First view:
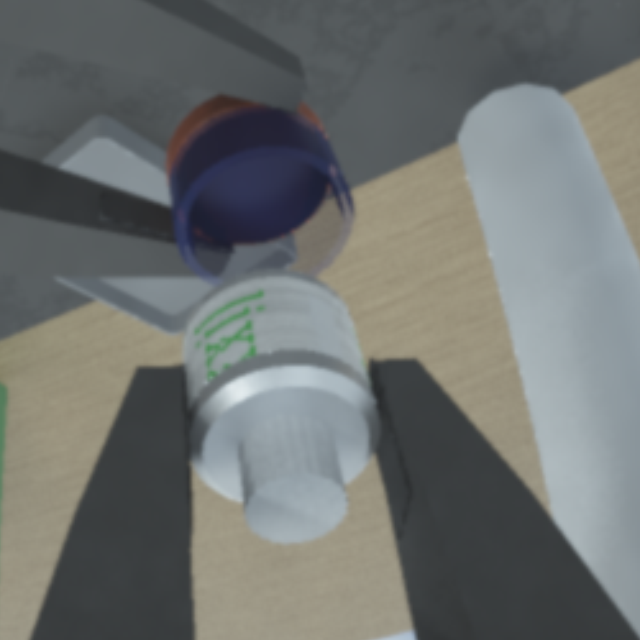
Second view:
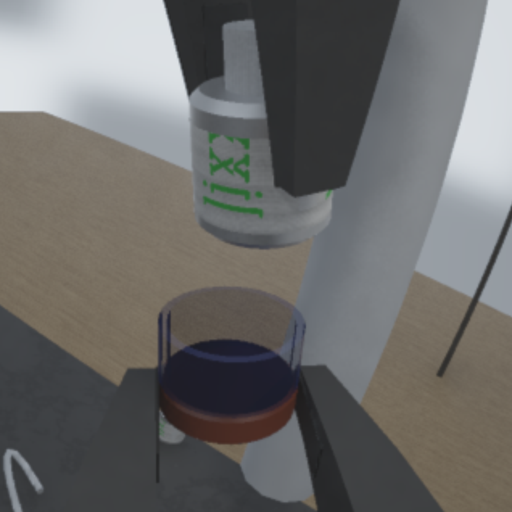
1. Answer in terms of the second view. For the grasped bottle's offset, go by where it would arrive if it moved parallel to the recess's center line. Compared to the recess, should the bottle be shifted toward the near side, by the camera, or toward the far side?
Toward the far side, 1 mm.
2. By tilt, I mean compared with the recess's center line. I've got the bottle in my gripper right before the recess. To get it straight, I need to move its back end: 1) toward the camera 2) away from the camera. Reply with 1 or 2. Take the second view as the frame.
2
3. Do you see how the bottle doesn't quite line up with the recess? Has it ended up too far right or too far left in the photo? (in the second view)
It's ended up too far right.
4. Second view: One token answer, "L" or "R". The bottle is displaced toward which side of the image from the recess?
R
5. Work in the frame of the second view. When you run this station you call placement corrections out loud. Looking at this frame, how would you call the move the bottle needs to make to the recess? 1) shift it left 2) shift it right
1
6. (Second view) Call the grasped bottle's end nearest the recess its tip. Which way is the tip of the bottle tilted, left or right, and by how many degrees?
Right, 2.7 degrees
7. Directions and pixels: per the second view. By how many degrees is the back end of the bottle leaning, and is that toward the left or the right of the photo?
2.7°, toward the left.
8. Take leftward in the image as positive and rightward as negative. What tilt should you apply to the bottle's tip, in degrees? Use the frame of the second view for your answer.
2.7°
